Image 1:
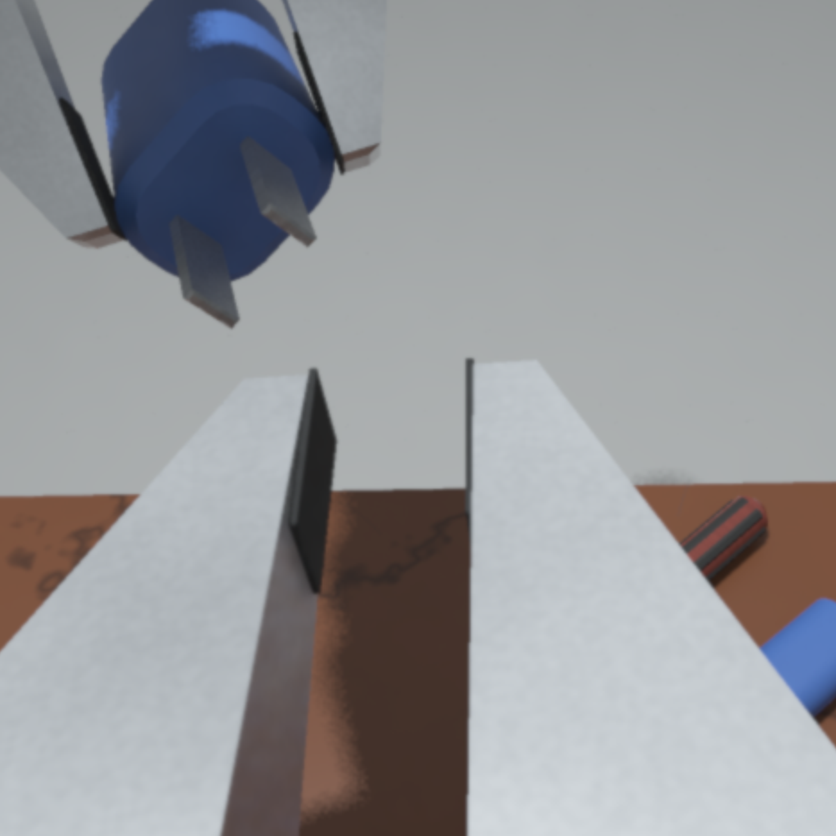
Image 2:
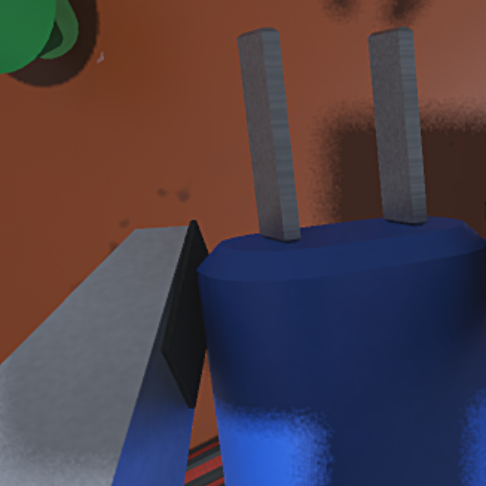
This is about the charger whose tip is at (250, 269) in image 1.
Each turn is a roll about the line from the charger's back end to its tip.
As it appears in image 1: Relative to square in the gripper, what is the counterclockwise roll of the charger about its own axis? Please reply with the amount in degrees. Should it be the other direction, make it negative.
31
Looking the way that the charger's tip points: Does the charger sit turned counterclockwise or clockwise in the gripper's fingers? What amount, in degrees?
Clockwise, 31°
